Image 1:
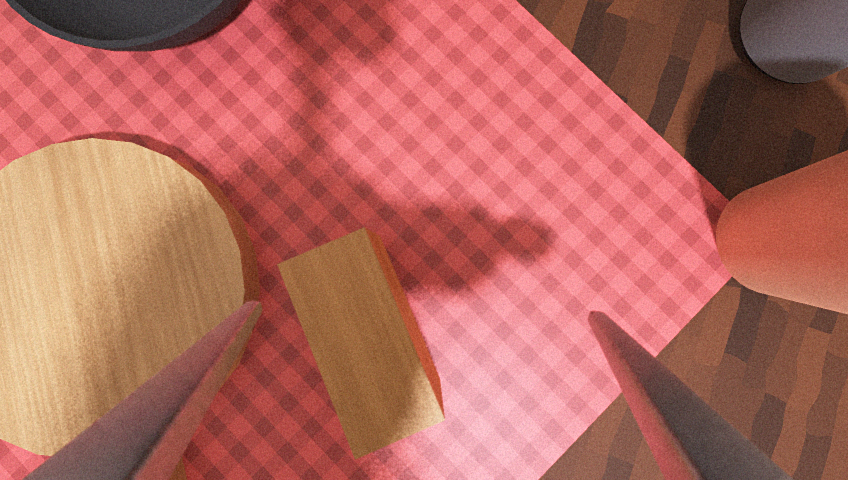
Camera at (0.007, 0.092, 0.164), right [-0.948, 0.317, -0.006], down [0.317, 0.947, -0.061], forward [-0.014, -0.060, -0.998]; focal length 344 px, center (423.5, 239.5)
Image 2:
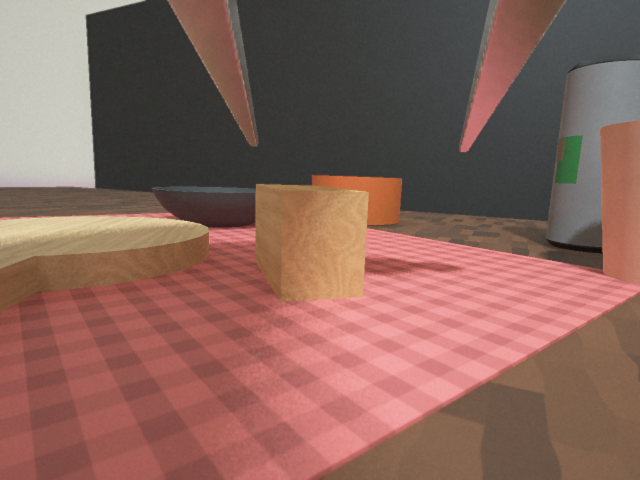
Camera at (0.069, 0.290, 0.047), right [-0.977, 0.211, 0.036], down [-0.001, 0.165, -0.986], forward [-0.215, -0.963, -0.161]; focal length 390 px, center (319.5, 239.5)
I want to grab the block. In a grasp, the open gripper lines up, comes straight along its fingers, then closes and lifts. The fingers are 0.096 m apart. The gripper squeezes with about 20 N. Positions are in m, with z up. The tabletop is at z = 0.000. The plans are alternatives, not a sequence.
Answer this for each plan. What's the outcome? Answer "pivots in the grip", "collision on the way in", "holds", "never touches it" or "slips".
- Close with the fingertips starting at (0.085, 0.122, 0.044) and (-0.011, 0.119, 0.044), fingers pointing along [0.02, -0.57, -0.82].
never touches it
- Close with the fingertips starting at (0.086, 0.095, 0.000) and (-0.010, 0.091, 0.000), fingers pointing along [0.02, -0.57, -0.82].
collision on the way in
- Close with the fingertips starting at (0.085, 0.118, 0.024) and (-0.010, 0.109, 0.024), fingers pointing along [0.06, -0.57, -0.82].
holds
